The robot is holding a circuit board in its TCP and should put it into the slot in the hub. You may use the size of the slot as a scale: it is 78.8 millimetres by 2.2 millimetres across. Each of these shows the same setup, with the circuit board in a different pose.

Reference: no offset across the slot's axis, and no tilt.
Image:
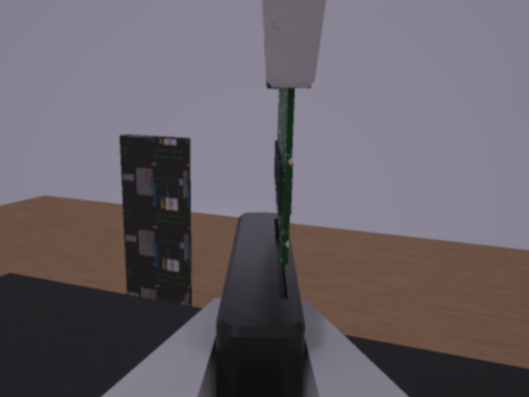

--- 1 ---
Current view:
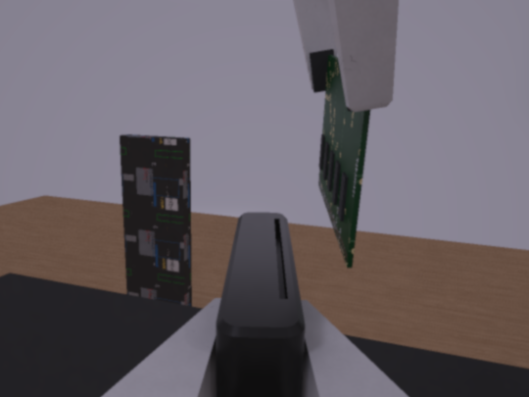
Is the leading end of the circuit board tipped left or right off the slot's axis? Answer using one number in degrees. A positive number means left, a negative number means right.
+1.1
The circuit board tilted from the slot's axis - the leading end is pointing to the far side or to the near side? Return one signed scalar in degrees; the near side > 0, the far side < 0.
-6.5
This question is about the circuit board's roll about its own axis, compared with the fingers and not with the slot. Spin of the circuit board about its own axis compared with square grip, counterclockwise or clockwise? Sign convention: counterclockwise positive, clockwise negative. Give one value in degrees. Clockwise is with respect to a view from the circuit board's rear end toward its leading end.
-0.3
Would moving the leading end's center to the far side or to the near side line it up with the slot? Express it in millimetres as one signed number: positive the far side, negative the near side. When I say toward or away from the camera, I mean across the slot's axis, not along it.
-16.9
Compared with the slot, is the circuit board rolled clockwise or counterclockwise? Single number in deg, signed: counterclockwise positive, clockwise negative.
+0.3

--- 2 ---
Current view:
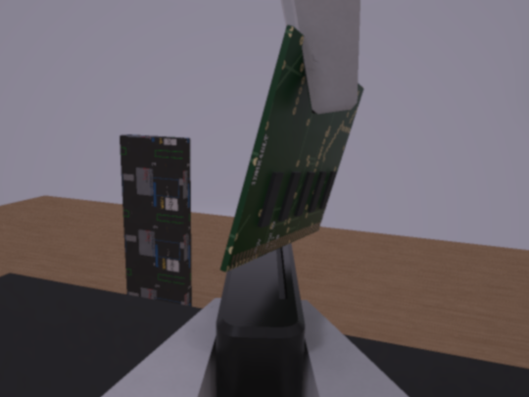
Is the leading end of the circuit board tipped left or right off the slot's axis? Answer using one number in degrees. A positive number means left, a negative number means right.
+14.3
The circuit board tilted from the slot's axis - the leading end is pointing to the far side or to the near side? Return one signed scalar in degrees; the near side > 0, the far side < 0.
+3.3
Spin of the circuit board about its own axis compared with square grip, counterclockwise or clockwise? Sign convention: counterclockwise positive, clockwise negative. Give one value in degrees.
-24.3
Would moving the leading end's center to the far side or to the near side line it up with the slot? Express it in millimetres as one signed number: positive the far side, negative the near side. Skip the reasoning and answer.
+15.0
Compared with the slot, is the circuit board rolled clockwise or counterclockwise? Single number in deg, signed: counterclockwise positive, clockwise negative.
-23.4
